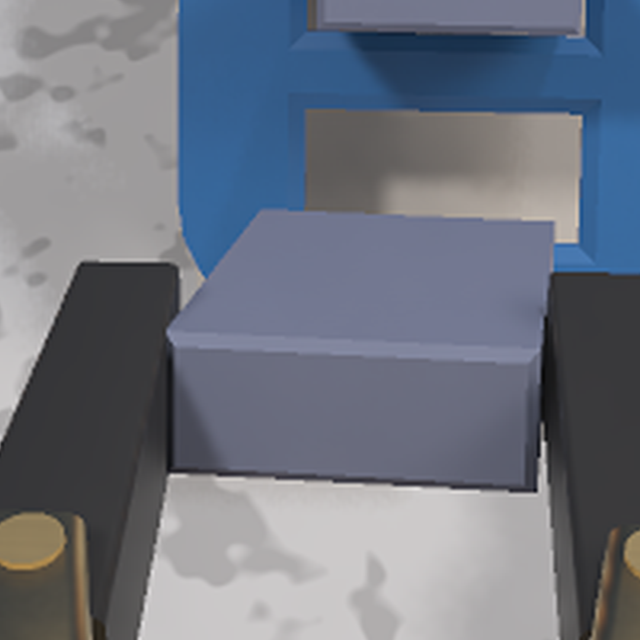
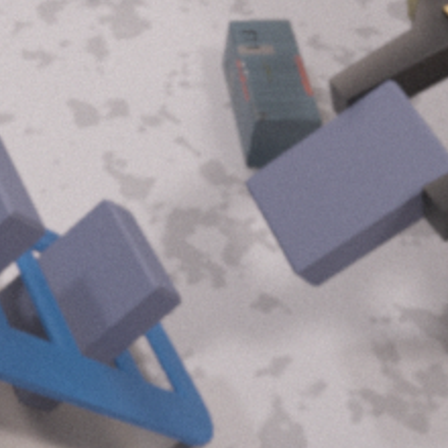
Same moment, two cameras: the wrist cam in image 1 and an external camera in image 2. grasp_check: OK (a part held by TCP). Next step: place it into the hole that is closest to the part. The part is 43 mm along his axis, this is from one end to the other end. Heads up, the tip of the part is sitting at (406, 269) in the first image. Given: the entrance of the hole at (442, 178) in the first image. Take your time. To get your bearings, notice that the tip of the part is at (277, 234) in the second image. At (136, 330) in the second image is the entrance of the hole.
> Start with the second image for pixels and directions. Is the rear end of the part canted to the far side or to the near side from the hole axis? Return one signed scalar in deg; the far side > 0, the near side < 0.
-1
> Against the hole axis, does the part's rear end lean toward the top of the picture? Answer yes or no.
no
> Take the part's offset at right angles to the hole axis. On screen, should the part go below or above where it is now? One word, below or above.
above
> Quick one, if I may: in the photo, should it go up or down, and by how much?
Up, 3.9 mm
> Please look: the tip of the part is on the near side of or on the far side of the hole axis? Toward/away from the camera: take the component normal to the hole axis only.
near side
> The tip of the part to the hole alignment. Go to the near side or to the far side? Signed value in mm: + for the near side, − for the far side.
-0.8
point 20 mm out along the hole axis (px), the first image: (444, 211)
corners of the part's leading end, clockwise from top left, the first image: (272, 216), (545, 228), (542, 323), (271, 310)
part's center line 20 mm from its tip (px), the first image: (383, 329)
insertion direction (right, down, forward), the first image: [0.01, -0.12, 0.99]
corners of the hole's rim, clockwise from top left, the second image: (92, 272), (127, 289), (182, 391), (147, 377)
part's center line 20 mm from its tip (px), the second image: (348, 187)
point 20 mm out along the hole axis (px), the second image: (196, 280)
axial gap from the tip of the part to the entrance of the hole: 42.6 mm
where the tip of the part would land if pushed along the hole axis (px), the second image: (145, 344)
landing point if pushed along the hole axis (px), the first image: (410, 189)
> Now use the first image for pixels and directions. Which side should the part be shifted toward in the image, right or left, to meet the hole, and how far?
Right, 3.8 mm
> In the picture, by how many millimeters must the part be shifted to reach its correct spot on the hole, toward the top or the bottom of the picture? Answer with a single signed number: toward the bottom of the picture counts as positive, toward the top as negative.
-1.3 mm
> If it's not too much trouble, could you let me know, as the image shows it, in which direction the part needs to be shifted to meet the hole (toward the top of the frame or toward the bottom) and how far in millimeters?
Toward the top of the frame, 1.3 mm
